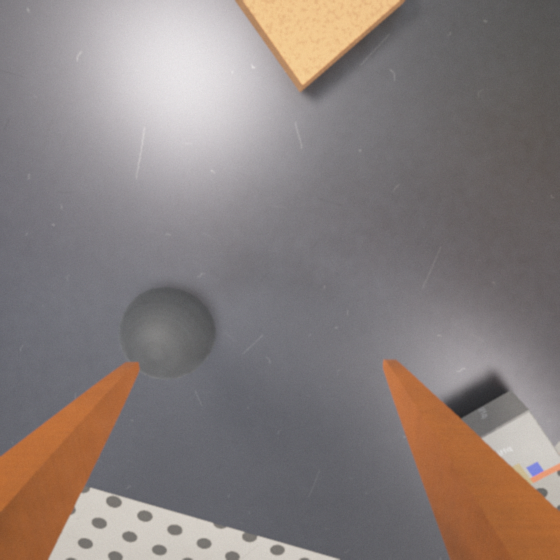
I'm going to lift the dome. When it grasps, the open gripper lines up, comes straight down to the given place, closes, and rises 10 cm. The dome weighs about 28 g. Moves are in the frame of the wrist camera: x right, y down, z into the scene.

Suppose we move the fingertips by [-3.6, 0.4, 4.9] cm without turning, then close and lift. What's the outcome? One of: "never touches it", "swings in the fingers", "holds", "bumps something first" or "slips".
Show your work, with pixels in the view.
Open fingertips: [106, 352] and [294, 350]
Their height above the table: 2.2 cm
Way in: clear.
The fingers overlap it by 0.6 cm from their tips.
They meet a corner or a slope.
That's too steep for friction to hold.
Answer: slips
